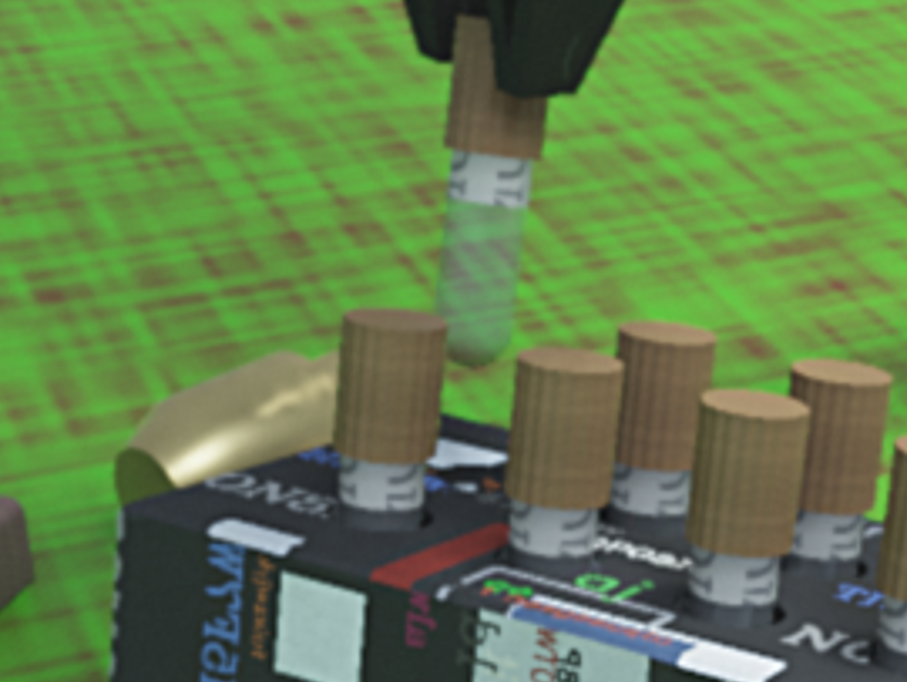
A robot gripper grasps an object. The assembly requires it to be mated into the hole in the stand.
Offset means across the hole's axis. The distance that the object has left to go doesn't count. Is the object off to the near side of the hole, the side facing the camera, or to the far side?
near
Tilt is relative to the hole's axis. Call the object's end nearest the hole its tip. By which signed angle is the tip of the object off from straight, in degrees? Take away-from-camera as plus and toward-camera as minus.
-6°
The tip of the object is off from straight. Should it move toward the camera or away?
away
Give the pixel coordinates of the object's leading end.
x=468, y=366
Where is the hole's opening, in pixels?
x=485, y=477
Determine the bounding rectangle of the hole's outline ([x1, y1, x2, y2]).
[434, 463, 535, 492]
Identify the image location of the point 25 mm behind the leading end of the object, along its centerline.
x=496, y=121
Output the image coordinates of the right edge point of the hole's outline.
x=535, y=482
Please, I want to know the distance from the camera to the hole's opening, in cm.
26.9 cm
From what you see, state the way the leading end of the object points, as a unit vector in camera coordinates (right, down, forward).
[-0.14, 0.98, 0.16]
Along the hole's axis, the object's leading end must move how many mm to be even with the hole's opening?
12.4 mm
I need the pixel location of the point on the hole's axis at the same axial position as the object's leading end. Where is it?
x=495, y=363
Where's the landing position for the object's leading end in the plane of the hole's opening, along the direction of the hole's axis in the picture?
x=457, y=482
